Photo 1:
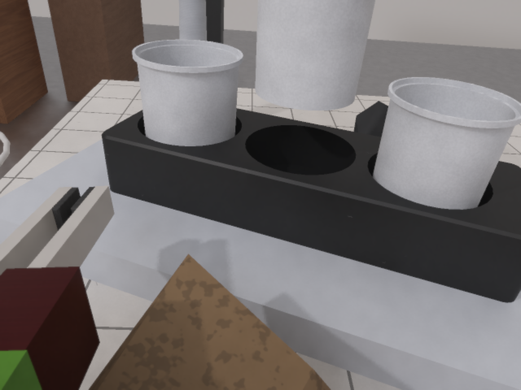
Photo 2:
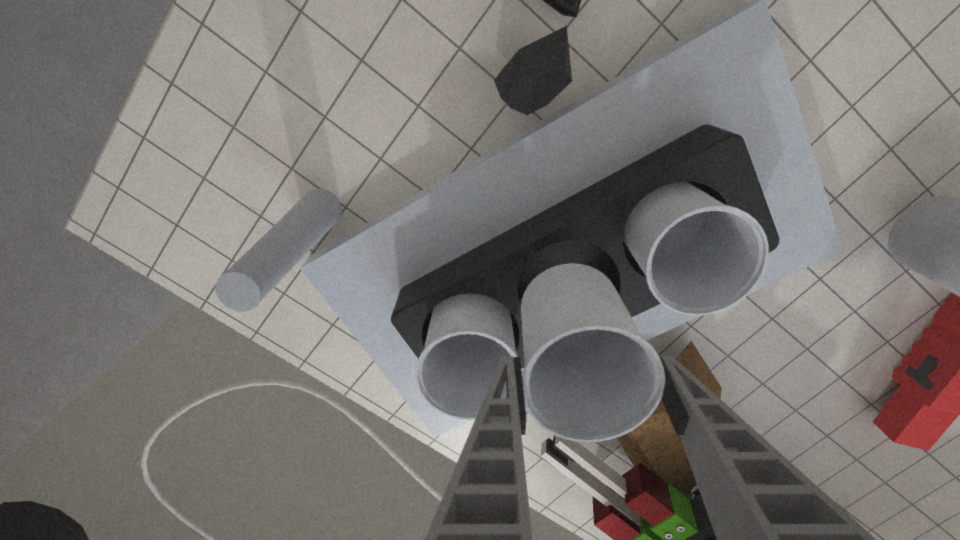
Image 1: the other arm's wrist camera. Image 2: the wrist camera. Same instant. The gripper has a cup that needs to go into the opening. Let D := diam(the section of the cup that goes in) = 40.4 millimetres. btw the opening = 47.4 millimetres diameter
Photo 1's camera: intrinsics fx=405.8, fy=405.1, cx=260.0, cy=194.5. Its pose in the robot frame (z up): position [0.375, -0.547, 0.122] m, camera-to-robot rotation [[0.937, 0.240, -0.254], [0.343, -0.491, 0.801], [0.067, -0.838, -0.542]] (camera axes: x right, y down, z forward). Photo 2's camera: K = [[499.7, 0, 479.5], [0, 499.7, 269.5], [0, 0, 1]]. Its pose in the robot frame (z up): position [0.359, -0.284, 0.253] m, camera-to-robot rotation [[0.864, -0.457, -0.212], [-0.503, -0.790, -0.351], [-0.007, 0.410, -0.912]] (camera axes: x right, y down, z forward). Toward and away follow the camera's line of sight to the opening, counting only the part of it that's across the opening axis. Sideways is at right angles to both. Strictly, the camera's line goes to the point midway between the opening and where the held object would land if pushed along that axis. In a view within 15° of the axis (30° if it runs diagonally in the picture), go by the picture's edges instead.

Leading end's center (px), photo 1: (304, 92)
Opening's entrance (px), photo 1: (300, 147)
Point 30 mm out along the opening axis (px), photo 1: (309, 77)
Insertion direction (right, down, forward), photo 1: [-0.07, 0.84, 0.54]
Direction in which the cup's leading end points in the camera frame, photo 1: [-0.06, 0.84, 0.53]
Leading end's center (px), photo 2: (569, 307)
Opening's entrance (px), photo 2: (568, 288)
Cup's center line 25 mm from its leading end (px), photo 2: (578, 339)
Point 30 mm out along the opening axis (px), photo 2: (580, 321)
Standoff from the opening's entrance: 2.26 cm
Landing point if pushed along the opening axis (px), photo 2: (561, 284)
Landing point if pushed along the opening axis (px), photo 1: (298, 143)
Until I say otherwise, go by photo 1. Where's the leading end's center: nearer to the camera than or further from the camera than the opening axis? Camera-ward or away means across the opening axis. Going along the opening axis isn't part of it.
Further
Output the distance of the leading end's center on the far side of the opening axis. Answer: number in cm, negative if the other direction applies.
+0.39
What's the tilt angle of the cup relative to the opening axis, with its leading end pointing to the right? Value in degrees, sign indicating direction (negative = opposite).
+1
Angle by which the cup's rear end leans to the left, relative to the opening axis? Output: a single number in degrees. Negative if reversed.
+1
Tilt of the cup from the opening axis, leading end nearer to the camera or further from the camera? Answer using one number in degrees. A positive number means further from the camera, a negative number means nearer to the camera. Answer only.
-1
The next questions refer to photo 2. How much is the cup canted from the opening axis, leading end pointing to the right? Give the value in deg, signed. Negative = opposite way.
+1
